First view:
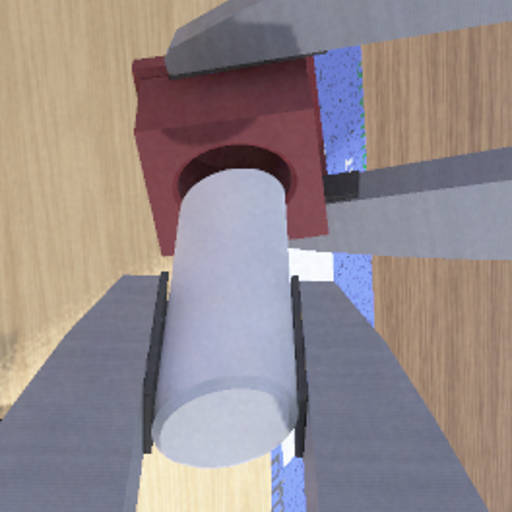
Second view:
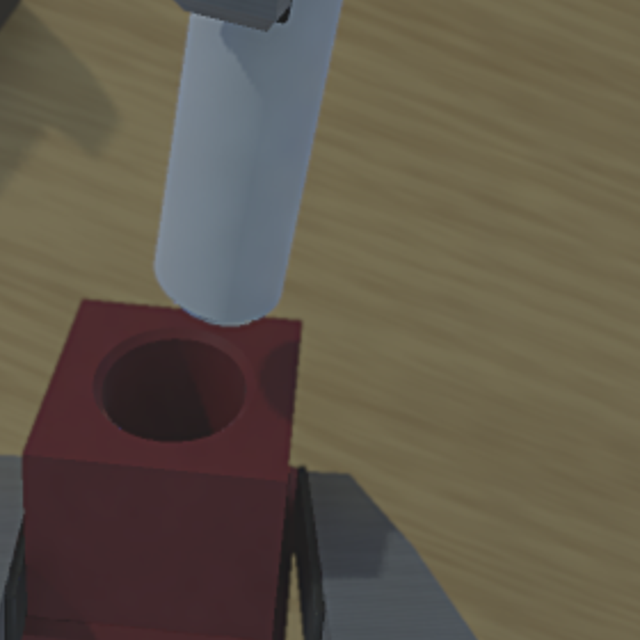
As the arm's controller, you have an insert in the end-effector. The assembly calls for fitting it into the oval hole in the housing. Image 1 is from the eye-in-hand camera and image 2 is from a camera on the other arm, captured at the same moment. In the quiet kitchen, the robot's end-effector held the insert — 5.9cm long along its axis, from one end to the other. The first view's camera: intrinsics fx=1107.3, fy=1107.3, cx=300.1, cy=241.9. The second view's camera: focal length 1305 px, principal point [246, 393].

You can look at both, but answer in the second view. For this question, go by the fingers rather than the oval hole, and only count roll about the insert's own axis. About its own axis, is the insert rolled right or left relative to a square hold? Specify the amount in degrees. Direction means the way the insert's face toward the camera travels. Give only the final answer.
Right, 22°
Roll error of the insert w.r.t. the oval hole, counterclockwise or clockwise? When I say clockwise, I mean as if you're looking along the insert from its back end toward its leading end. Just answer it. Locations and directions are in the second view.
Counterclockwise
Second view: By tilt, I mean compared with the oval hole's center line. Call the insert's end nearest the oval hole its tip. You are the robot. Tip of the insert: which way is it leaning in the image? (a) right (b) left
b
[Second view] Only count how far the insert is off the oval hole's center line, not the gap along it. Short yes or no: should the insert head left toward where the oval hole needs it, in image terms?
Yes
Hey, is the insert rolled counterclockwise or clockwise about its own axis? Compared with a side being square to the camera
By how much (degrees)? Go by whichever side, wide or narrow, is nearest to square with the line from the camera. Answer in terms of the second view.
Counterclockwise, 11°
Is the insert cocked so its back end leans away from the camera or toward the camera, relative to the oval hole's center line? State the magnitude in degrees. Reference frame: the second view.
0°
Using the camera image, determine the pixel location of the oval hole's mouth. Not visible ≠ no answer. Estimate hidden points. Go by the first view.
[234, 185]
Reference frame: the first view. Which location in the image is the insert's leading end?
[232, 202]
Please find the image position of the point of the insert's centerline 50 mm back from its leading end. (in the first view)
[226, 384]
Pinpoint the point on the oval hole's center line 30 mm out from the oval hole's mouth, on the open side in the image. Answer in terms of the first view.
[237, 288]
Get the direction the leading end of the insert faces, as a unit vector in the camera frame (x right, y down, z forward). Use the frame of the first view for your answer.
[-0.04, -0.47, 0.88]
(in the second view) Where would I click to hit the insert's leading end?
[216, 285]
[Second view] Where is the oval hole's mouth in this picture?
[174, 381]
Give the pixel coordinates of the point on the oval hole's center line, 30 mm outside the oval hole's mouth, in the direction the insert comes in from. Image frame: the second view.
[185, 101]
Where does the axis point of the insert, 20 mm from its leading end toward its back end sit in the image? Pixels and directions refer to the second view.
[250, 90]
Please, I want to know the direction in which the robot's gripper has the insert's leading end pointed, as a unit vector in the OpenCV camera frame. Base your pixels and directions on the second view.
[-0.17, 0.82, 0.55]
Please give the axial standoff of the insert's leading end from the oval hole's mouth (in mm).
12 mm
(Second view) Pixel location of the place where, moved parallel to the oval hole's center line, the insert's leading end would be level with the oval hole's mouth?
[210, 384]
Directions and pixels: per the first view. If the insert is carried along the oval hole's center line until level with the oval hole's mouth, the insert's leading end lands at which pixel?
[231, 166]
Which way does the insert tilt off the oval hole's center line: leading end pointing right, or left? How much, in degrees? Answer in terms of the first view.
Right, 1°
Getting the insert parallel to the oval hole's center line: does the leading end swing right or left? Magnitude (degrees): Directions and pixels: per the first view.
Left, 1°
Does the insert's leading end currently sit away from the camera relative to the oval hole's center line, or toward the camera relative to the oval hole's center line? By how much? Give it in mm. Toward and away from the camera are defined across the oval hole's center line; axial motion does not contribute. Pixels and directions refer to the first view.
Toward, 4 mm
